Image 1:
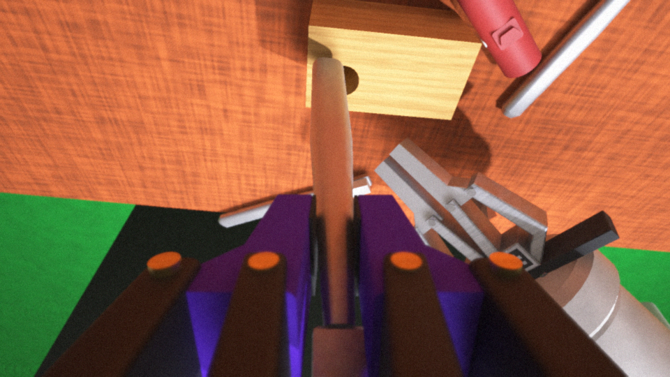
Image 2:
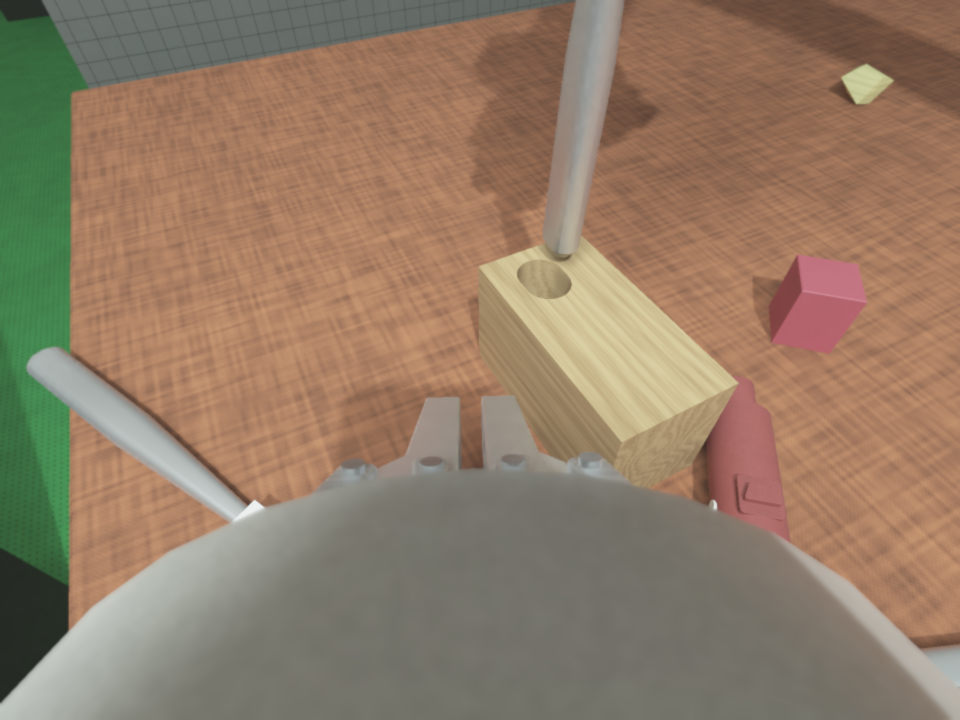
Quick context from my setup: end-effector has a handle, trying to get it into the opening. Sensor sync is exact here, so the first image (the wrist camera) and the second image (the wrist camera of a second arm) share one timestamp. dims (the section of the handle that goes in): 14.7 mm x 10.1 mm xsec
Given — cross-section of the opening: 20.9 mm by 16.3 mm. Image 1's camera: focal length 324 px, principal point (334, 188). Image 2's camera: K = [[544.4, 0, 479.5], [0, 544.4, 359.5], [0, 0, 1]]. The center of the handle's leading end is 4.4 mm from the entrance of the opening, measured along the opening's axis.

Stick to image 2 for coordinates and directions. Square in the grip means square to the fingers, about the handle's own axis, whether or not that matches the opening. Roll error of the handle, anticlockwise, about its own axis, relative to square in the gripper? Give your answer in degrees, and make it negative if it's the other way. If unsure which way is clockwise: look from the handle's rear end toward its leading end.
-7.3
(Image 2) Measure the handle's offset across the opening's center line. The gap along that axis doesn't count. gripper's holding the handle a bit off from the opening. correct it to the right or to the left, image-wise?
to the left
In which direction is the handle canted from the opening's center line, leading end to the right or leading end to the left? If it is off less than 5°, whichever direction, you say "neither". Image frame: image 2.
neither
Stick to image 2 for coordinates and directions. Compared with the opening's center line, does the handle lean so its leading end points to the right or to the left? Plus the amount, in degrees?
1.5° left
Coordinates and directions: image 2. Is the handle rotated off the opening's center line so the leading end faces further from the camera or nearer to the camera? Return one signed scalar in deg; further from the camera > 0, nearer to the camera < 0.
1.7
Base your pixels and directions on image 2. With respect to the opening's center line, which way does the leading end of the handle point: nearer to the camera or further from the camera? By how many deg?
1.7° further
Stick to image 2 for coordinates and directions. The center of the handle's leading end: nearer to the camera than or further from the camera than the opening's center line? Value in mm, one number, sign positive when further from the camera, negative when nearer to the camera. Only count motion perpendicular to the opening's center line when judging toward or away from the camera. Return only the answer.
11
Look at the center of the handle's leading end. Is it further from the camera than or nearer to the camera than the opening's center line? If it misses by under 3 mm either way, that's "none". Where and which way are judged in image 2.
Further
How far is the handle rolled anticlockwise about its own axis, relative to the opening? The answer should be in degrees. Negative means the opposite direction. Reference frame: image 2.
-1.7
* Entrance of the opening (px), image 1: (338, 80)
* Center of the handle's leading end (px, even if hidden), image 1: (327, 64)
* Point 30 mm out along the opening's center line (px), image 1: (339, 112)
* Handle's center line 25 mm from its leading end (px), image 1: (328, 90)
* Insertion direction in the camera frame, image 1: [0.00, -0.71, 0.71]
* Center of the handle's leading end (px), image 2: (558, 249)
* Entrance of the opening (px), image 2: (544, 278)
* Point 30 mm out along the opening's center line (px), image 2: (552, 202)
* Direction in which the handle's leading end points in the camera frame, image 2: [-0.01, 0.62, 0.78]
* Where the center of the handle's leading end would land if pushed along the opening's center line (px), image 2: (557, 259)
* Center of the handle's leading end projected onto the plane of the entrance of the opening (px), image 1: (327, 60)
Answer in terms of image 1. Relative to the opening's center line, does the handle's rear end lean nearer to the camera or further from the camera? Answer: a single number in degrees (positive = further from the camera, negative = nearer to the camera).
0.0
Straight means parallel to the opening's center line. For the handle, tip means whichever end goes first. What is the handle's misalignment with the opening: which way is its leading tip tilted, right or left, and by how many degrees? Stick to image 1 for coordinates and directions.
Left, 2.3 degrees
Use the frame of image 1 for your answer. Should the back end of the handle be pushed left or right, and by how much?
Left, 2.3°
